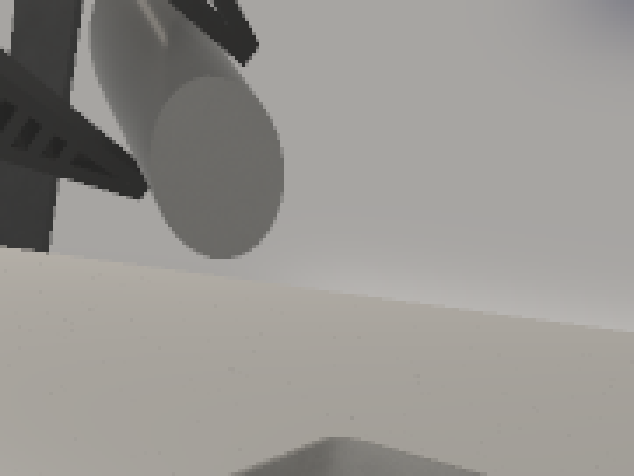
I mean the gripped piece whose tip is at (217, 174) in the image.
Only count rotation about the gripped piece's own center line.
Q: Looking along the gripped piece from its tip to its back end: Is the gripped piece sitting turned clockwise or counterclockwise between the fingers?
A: Clockwise

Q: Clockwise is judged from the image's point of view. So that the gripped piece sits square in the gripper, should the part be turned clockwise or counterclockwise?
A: Counterclockwise

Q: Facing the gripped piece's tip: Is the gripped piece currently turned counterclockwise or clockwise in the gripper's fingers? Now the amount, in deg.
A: 23° clockwise
